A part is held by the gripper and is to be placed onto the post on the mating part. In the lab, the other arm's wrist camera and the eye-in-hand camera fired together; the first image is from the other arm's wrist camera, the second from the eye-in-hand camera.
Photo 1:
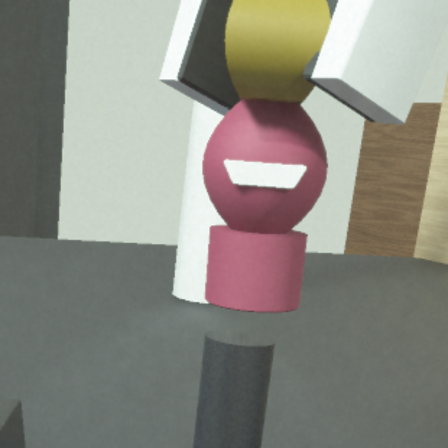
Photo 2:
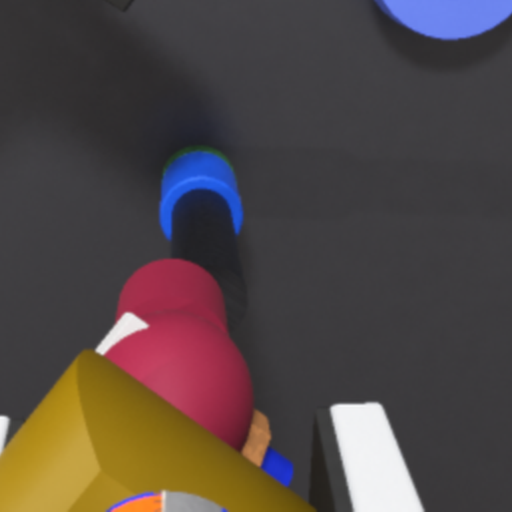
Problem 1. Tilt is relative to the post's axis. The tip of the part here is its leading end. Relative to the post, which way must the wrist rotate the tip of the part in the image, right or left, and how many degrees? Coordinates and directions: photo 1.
Left, 1.7 degrees

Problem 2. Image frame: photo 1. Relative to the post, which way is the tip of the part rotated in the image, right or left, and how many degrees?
Right, 1.7 degrees

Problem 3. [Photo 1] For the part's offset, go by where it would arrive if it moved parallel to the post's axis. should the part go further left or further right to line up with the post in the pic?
further left

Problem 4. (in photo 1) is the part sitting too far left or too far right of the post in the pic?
too far right

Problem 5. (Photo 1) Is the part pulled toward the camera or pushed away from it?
pulled
